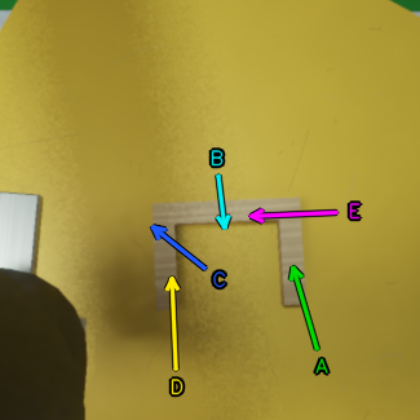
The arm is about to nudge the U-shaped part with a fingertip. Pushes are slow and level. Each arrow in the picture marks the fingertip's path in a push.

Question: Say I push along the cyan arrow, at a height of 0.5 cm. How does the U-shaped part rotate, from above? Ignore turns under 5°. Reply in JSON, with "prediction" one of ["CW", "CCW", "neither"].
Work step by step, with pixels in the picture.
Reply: The push goes from (218, 175) to (224, 227).
In the picture, it goes mostly down.
The center of mass is at (227, 240).
The push's line passes through the center of mass.
Pushing down, through the center of mass, slides it with almost no turn.
Answer: {"prediction": "neither"}
